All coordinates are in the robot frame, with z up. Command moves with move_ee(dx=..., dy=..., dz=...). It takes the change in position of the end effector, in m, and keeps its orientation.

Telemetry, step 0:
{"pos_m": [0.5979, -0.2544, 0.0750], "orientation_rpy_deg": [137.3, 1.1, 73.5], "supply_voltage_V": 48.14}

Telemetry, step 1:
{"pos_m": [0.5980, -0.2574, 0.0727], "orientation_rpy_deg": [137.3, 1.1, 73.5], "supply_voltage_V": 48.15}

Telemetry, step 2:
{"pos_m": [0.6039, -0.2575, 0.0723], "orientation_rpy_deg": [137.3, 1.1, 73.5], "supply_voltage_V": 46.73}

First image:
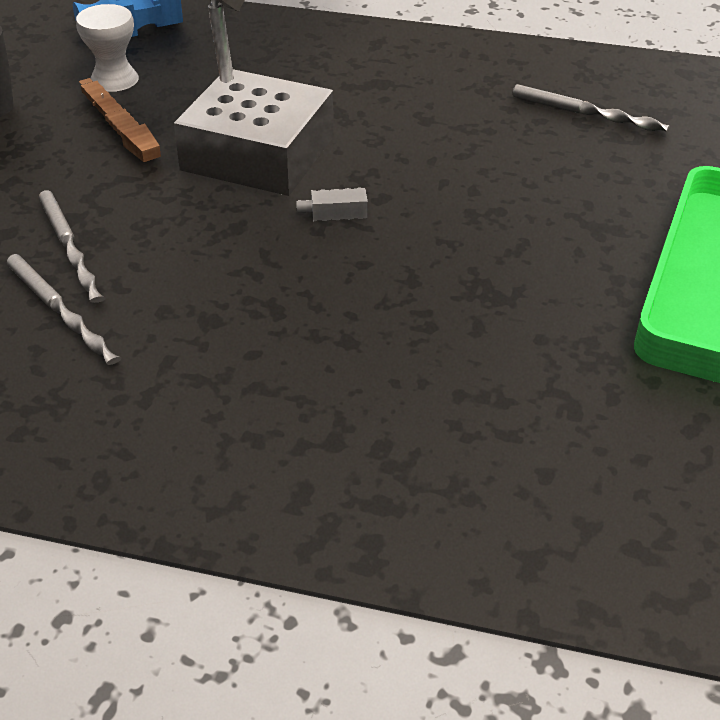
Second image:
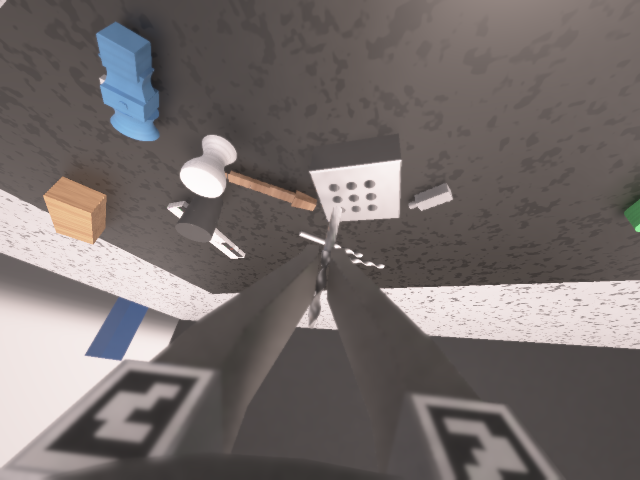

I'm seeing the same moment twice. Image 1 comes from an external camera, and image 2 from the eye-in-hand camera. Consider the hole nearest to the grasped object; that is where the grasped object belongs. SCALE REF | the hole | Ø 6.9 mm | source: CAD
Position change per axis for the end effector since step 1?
[0.0059, -0.0001, -0.0004]

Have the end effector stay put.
move_ee(dx=0.0000, dy=0.0000, dz=0.0000)
